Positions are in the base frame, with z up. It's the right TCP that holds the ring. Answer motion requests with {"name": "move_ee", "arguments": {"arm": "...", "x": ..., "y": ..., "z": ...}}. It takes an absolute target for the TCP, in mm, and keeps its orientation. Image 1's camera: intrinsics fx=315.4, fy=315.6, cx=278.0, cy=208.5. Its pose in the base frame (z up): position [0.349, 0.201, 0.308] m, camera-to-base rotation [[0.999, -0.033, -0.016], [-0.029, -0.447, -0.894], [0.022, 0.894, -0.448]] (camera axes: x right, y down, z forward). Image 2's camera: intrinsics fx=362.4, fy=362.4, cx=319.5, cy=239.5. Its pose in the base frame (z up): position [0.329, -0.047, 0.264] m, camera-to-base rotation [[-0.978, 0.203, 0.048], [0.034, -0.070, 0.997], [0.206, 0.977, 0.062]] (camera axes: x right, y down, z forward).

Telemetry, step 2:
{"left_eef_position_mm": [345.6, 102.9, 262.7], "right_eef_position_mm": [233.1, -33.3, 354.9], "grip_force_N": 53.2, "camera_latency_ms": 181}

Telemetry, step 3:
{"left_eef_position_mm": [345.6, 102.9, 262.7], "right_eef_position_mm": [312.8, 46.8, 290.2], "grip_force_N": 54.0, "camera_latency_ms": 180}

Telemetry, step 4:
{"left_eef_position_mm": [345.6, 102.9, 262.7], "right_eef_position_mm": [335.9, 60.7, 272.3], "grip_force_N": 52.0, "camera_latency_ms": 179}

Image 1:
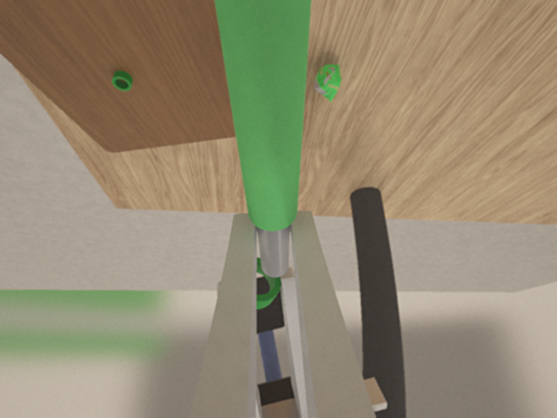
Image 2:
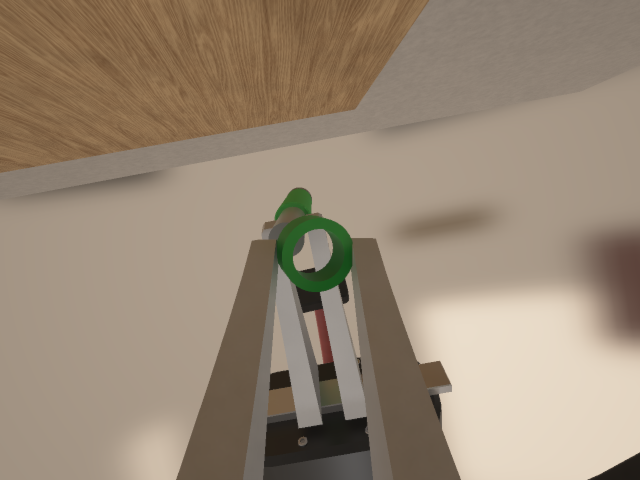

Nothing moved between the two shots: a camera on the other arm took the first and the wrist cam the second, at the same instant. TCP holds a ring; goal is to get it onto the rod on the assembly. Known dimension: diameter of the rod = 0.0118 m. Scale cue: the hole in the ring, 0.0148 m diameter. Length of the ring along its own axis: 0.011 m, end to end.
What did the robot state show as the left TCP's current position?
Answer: [345.6, 102.9, 262.7]
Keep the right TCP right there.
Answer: {"name": "move_ee", "arguments": {"arm": "right", "x": 335.9, "y": 60.7, "z": 272.3}}
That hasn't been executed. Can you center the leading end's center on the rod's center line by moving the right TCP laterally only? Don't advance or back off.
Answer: {"name": "move_ee", "arguments": {"arm": "right", "x": 343.2, "y": 60.1, "z": 269.8}}
